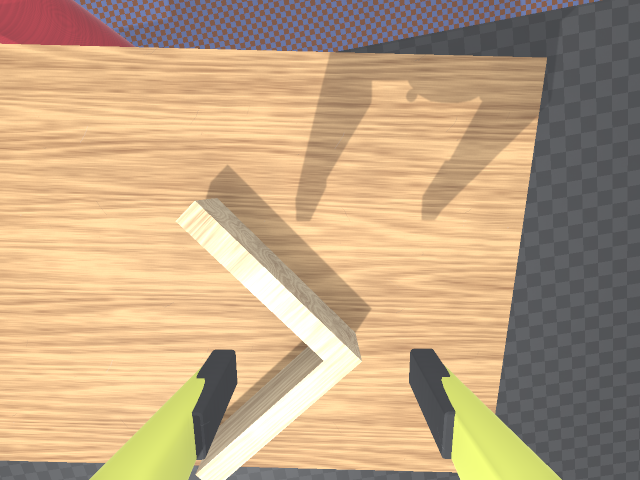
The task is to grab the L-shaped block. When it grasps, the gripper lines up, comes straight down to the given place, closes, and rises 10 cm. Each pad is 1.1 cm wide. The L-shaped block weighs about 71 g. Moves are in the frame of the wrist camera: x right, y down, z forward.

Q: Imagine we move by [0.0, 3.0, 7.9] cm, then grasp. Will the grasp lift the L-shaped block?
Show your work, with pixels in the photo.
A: Open fingertips: [272, 361] and [372, 360]
Their height above the table: 1.5 cm
Way in: clear.
The fingers overlap it by 1.9 cm from their tips.
Width at the pads: 3.4 cm
Once gripped, the pads press on it head-on.
Weight: about 71 g
Center of mass: [274, 344], 3.3 cm horizontally from the middle of where it's gripped
The pads can hold that.
Answer: Yes
